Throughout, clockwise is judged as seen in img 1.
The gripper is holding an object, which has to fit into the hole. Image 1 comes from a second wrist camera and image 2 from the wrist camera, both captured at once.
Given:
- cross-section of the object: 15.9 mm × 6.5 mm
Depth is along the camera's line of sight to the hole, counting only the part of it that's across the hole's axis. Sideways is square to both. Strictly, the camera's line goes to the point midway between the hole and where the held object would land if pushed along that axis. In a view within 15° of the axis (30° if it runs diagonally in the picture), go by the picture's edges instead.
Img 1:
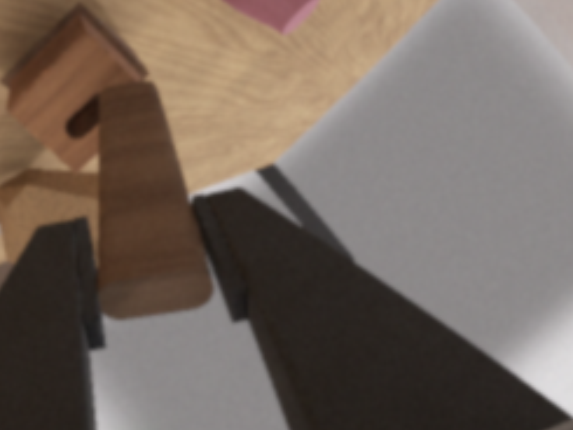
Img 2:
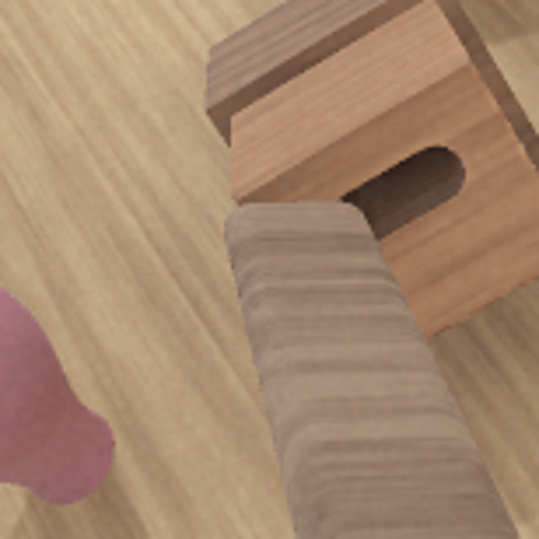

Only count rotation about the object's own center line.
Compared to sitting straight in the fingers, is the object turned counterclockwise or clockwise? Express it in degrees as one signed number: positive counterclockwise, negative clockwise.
0
